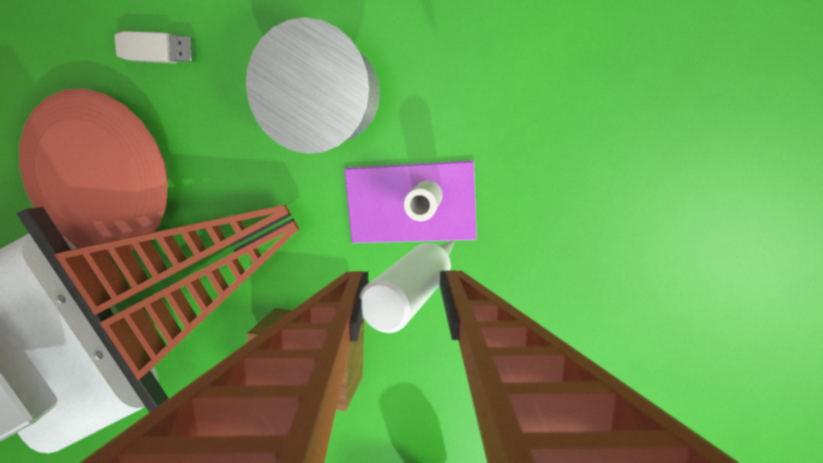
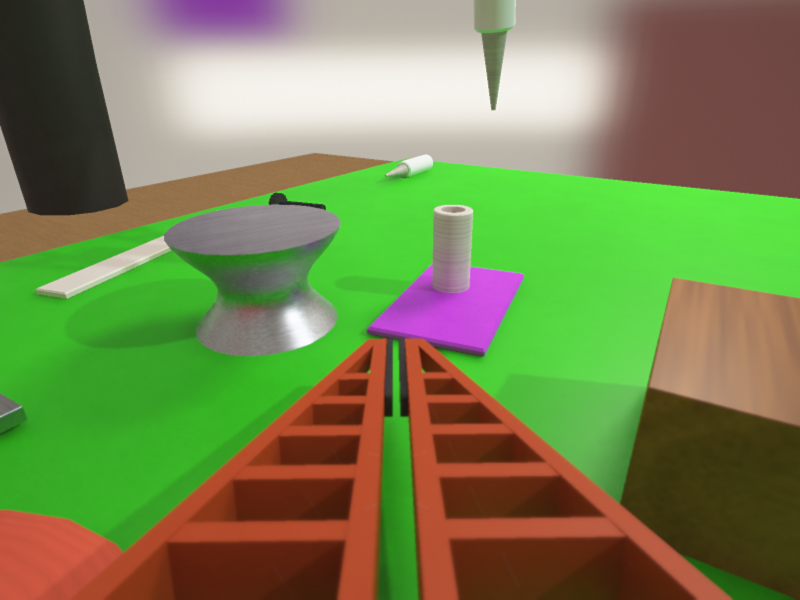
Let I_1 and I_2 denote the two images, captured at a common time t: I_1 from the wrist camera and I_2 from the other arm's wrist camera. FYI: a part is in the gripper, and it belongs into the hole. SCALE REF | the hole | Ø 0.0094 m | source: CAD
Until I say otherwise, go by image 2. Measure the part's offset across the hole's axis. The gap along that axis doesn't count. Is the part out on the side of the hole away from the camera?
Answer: Yes

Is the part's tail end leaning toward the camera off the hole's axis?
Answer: Yes

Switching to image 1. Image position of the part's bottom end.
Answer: [451, 242]

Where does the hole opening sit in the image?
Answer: [419, 205]

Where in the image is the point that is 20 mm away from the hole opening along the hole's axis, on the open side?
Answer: [413, 213]

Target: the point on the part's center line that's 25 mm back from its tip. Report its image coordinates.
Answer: [431, 261]

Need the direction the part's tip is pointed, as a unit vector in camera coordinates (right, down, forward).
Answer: [0.35, -0.23, 0.91]

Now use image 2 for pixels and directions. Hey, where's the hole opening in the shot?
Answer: [453, 209]

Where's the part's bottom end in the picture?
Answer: [493, 110]

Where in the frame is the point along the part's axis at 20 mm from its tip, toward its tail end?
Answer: [494, 50]

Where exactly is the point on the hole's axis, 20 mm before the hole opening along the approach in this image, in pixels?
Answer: [455, 154]

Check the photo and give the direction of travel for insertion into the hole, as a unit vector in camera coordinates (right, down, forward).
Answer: [0.01, 0.91, 0.42]

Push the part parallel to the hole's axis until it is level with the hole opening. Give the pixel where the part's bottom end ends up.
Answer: [487, 201]

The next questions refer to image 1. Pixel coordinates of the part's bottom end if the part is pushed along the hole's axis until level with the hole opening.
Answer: [457, 223]
